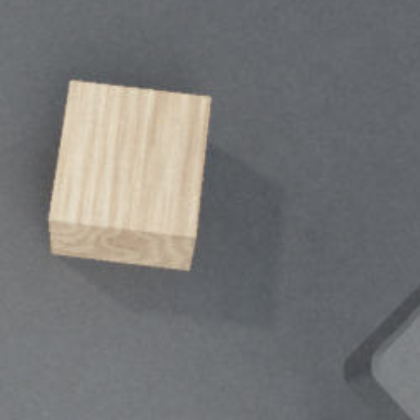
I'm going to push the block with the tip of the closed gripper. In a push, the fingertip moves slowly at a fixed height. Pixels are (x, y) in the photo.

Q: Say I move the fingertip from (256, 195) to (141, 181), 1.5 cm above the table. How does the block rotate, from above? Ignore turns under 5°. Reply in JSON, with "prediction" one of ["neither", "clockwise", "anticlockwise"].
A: {"prediction": "neither"}
